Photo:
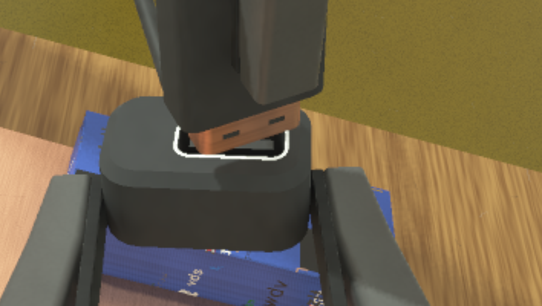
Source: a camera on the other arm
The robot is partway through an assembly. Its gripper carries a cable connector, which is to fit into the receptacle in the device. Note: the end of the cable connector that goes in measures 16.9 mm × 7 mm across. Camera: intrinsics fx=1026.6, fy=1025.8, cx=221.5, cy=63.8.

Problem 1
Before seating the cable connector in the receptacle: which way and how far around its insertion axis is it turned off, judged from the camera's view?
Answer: counterclockwise 28°

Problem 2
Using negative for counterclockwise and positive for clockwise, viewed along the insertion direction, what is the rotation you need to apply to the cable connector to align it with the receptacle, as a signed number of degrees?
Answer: +28°

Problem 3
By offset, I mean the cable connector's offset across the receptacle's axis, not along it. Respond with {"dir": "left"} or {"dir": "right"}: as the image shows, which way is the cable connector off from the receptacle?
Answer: {"dir": "right"}

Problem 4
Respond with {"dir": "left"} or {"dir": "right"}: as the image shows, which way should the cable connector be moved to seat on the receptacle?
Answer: {"dir": "left"}

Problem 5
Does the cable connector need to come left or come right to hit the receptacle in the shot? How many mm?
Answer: Left, 2.1 mm

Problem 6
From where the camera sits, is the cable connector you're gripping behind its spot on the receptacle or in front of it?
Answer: In front

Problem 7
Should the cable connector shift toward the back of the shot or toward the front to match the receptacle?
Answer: Toward the back
